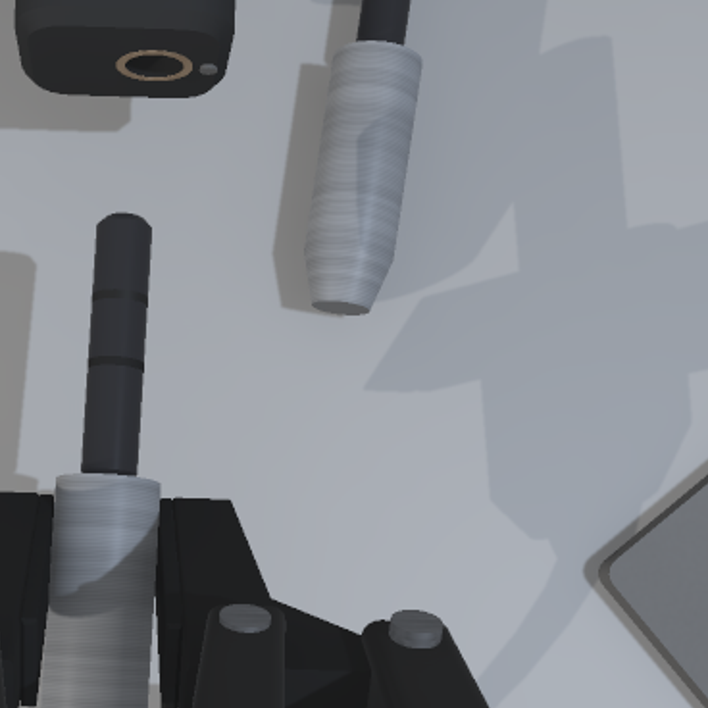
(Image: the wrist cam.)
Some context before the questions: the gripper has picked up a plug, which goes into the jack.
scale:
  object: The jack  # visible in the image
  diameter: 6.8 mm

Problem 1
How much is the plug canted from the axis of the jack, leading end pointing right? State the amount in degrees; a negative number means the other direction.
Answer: 2
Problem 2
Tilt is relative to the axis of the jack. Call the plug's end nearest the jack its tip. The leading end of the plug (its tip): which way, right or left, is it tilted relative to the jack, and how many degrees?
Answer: Right, 2°
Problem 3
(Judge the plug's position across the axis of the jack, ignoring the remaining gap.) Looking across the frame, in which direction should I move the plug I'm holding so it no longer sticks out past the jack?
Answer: To the right.
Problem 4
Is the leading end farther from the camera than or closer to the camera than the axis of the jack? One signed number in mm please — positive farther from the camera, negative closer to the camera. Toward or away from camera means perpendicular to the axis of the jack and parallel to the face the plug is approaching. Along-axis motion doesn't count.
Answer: -1.4
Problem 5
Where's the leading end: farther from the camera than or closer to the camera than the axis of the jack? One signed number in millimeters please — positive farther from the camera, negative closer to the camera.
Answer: -1.4
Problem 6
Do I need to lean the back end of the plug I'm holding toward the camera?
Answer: No.
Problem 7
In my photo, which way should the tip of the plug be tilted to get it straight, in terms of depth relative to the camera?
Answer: Toward the camera
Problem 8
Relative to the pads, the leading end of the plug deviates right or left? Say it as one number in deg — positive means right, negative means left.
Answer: 2
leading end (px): [124, 219]
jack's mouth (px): [154, 65]
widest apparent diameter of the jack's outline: 59 px
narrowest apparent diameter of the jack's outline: 23 px
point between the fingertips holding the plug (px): [104, 533]
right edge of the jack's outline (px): [183, 66]
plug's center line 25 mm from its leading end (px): [111, 437]
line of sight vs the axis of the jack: 68°
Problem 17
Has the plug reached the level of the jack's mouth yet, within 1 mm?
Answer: no
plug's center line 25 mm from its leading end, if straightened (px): [117, 439]
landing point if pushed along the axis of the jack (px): [130, 60]
